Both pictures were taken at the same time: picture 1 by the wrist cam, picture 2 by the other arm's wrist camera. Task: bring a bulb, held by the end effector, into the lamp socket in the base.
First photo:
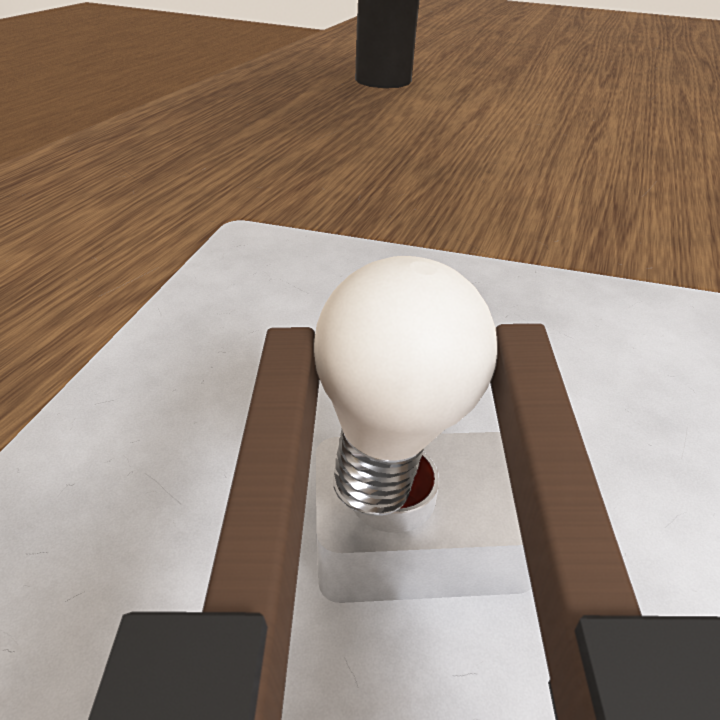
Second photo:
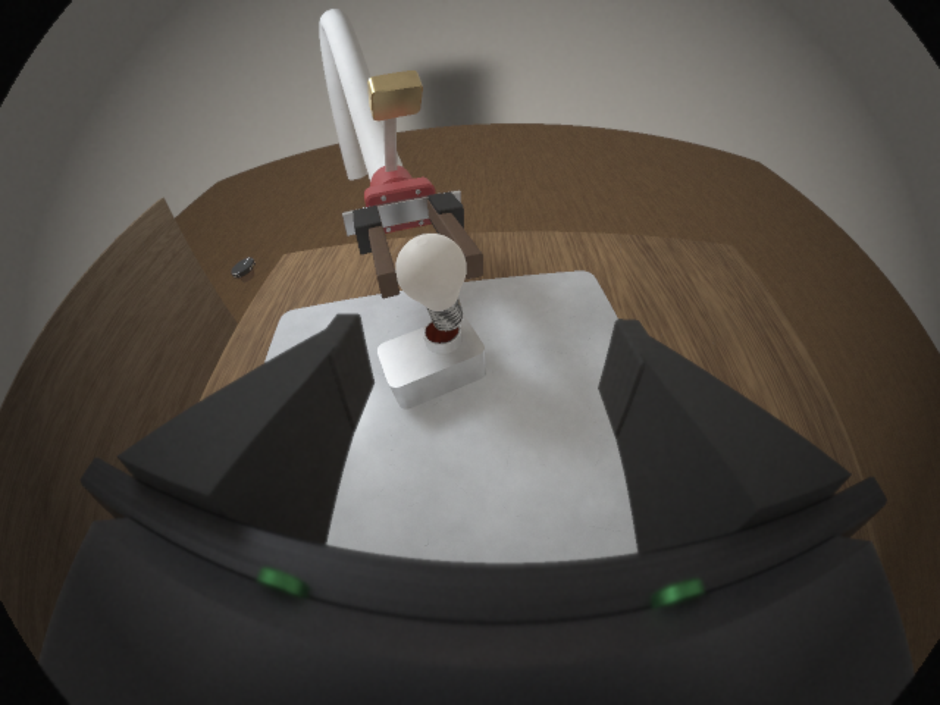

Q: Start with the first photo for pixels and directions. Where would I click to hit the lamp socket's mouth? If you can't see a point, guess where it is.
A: (394, 474)
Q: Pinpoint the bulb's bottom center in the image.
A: (370, 485)
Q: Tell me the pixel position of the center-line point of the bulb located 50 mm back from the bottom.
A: (400, 364)
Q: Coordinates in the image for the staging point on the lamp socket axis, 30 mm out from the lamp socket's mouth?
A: (401, 412)
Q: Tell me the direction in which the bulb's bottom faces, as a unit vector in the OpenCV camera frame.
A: [-0.15, 0.79, 0.59]
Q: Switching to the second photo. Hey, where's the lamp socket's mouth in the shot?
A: (441, 330)
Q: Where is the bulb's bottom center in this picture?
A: (448, 319)
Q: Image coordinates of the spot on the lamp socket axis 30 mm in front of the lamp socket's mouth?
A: (436, 302)
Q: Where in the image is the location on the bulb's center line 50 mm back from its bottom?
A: (433, 274)
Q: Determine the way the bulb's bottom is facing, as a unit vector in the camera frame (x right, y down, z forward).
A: [0.14, 0.54, 0.83]
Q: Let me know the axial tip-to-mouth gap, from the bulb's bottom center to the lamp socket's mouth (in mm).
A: 3 mm
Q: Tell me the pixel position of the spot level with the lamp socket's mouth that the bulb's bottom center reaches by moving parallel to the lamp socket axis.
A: (448, 321)
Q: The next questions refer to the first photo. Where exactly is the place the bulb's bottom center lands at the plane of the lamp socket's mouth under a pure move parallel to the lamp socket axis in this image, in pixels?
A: (370, 490)
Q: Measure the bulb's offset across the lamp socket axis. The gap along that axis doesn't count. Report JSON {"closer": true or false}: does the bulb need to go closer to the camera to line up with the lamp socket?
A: {"closer": false}
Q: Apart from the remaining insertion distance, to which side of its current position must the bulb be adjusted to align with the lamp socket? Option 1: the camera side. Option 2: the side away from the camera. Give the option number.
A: 2
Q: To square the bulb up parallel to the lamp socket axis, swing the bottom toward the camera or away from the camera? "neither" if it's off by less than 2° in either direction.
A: Away
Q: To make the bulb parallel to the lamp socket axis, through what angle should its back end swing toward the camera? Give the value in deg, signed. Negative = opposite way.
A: 4
